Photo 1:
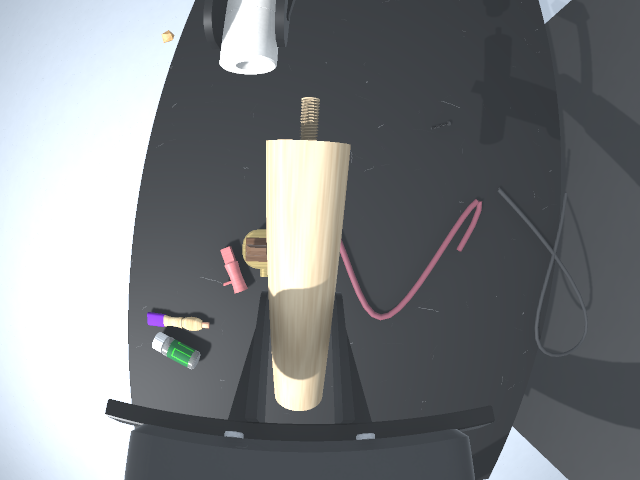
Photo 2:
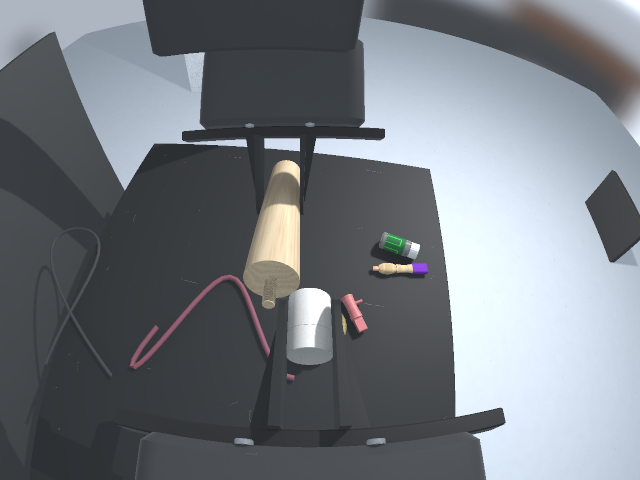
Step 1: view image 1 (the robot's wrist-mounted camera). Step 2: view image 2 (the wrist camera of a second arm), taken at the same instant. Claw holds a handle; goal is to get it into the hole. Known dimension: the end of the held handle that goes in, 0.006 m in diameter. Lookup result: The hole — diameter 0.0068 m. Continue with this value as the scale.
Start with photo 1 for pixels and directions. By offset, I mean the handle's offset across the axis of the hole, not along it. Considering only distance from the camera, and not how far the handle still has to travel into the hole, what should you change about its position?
Move it closer to the camera
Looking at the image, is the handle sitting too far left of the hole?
No
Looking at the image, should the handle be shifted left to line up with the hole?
Yes
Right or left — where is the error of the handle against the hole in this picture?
Right
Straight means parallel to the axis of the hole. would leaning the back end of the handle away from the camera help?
no
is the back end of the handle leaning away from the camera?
yes
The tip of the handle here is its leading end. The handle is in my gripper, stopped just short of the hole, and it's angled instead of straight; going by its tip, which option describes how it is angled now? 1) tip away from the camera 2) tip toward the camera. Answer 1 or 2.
2
